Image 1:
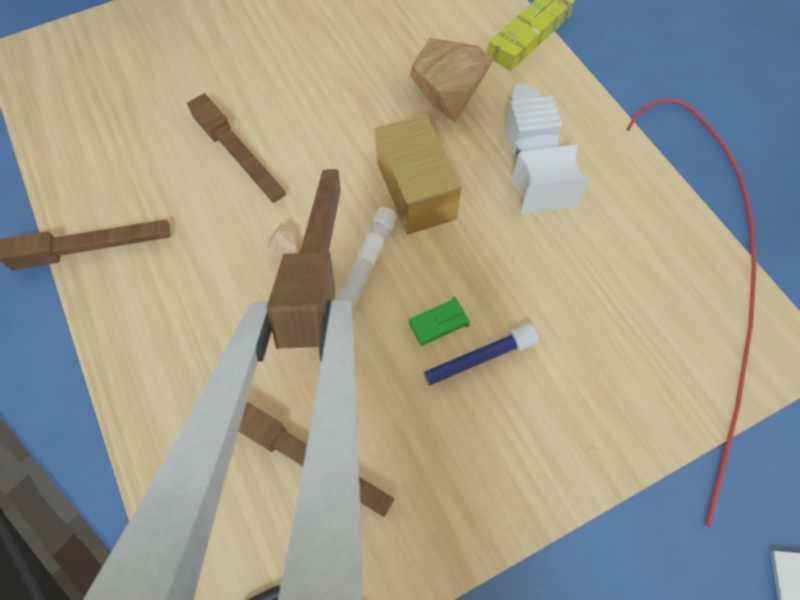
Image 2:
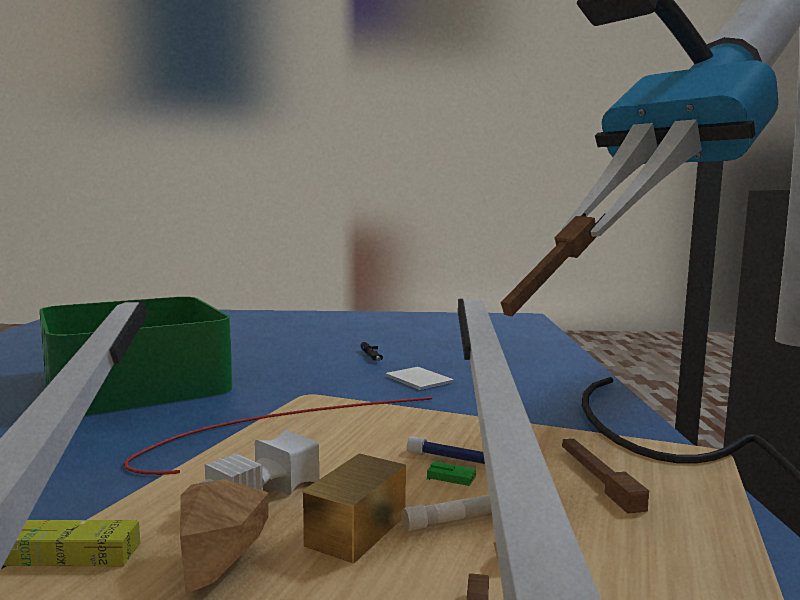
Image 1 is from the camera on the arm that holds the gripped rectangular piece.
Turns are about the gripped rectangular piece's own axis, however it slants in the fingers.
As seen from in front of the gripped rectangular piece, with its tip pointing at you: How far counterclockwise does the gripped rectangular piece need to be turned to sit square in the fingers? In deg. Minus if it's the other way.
+3

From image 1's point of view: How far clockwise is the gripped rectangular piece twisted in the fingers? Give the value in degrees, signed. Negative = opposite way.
-3
